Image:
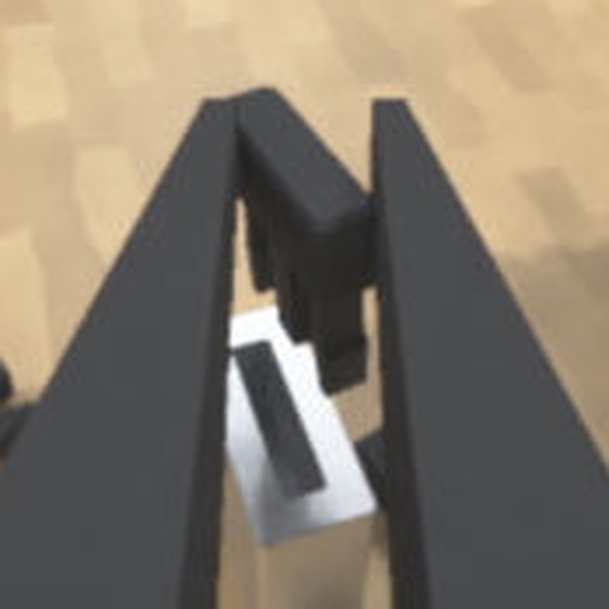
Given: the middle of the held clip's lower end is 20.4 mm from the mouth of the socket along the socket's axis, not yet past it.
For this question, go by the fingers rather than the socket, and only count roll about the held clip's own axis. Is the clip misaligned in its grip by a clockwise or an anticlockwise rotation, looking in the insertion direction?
Anticlockwise
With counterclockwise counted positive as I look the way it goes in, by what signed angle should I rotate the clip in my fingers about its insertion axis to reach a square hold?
-26°
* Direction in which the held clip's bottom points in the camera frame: [0.06, 0.83, 0.55]
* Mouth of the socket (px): [276, 413]
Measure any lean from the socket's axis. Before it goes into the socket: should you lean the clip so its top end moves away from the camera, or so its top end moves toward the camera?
toward
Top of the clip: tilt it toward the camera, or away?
Toward
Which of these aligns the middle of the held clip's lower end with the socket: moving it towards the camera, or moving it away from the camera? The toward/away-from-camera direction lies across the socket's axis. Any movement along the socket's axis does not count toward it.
Towards
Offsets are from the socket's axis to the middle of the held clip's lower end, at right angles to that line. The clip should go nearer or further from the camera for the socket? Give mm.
Nearer, 2 mm.
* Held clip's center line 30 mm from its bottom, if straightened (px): [312, 197]
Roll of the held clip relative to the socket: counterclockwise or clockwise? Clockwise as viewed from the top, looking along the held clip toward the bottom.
Counterclockwise
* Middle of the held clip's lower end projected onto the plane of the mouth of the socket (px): [303, 404]
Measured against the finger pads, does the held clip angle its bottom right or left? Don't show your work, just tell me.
Right
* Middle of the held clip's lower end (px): [306, 330]
